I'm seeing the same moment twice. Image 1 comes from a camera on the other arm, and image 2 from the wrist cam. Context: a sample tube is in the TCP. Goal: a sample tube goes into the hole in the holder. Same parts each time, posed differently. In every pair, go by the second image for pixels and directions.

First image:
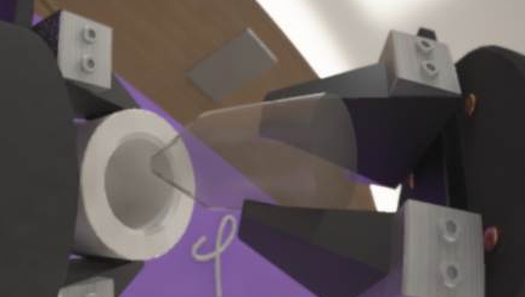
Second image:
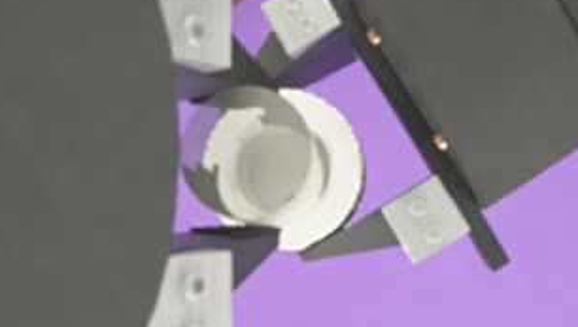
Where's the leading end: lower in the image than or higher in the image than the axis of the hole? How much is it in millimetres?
6.1 mm lower
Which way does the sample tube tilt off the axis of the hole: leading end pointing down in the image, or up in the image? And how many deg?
4° down
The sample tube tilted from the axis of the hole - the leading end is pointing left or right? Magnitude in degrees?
0°
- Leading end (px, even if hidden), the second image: (281, 188)

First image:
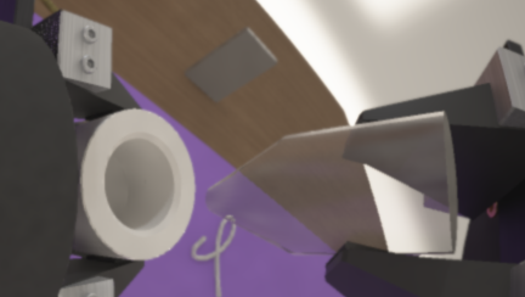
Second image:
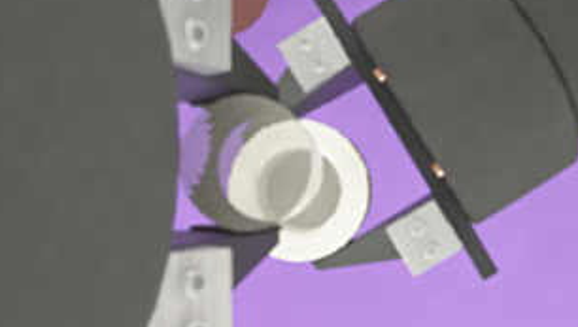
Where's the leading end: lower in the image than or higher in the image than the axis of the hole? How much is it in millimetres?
5.5 mm higher
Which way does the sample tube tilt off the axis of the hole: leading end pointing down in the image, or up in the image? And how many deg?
0°
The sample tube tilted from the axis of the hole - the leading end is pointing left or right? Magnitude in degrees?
0°
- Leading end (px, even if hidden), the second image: (282, 170)

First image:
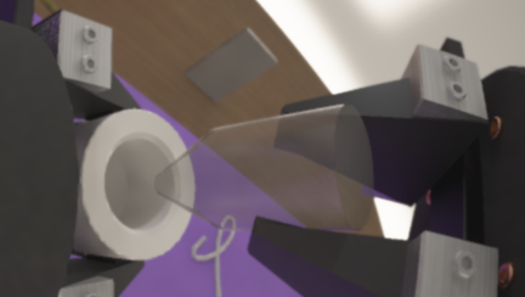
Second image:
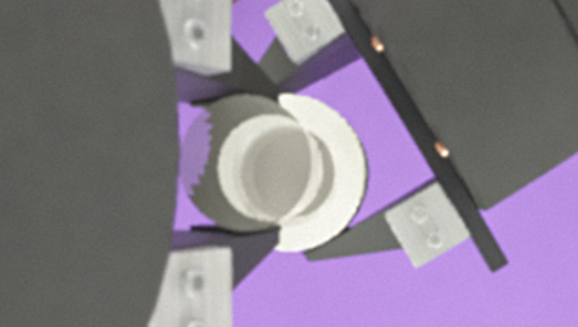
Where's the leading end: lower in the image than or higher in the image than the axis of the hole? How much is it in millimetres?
0.4 mm higher
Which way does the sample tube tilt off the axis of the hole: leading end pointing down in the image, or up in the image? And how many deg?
0°
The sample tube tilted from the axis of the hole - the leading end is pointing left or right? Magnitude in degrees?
0°
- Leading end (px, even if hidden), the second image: (282, 170)

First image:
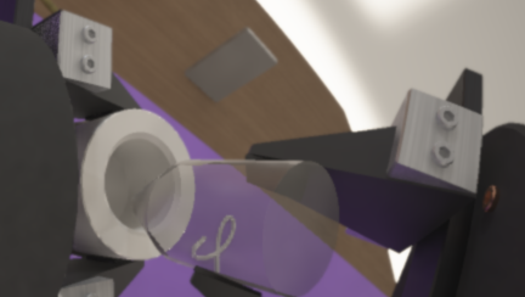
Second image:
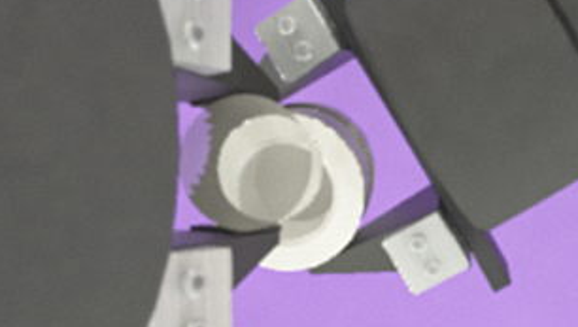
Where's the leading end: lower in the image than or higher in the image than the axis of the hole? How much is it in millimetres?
6.5 mm higher
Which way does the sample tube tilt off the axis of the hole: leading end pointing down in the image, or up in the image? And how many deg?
10° down
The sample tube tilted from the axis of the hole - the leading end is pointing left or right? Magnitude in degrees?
3° left
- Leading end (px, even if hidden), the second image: (282, 170)
